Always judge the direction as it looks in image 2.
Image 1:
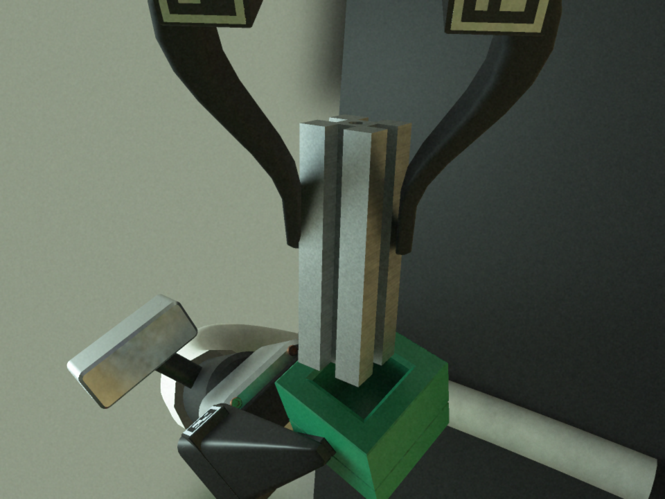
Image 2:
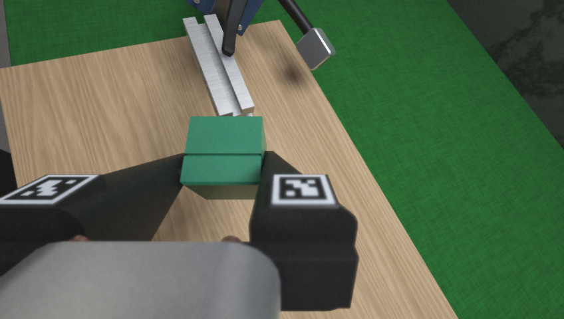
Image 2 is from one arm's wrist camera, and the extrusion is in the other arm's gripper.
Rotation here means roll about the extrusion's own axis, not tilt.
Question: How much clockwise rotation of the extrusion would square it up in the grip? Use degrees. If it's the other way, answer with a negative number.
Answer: +28
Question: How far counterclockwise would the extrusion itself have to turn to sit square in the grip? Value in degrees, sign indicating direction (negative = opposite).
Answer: -28
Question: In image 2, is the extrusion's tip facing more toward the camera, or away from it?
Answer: toward
